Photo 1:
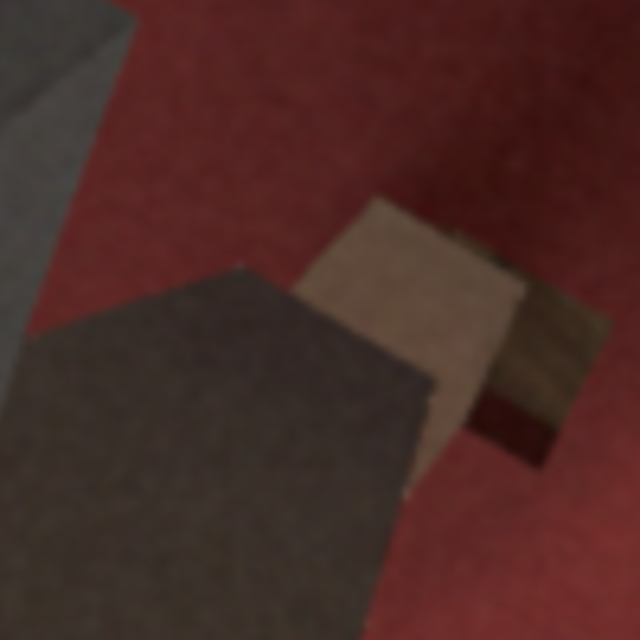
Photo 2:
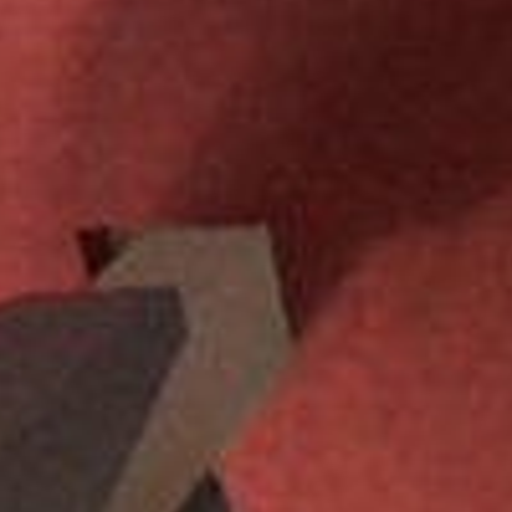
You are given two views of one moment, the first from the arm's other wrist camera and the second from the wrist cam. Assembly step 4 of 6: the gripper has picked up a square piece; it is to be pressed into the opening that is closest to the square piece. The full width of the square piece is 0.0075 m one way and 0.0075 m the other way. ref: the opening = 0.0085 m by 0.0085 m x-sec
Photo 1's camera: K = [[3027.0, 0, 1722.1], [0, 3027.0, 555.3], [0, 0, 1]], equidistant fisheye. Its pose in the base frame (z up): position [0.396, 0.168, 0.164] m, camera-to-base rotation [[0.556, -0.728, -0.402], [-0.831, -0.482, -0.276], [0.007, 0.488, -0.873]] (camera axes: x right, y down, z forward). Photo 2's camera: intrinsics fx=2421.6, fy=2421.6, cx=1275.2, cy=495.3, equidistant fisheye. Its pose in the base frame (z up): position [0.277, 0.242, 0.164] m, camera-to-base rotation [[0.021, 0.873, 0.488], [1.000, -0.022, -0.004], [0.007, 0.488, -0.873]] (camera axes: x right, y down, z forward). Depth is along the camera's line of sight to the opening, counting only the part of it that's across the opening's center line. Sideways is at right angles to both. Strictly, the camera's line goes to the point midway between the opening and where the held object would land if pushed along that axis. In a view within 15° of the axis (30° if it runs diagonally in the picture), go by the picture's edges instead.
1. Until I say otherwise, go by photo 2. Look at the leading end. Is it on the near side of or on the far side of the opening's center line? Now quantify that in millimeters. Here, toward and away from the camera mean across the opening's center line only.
Near side, 3 mm
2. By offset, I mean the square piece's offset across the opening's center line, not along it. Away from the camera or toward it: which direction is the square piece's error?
Toward the camera.
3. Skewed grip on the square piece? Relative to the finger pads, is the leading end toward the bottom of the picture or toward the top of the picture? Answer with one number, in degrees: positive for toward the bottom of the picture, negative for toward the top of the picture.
0.0
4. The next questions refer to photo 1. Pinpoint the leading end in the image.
(421,310)
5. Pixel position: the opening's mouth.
(492,349)
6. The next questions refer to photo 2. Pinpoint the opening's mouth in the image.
(159,296)
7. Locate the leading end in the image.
(216,295)
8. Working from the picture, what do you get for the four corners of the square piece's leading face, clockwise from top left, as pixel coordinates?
(140,233), (266,226), (292,356), (169,361)
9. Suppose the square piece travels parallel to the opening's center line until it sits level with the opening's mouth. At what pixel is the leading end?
(217,293)
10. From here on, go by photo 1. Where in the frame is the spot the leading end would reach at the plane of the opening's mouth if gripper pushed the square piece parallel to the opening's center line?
(422,309)
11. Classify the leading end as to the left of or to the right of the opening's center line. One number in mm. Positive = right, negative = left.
-3
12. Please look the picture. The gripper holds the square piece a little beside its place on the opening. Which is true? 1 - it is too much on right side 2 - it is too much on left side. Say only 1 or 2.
2
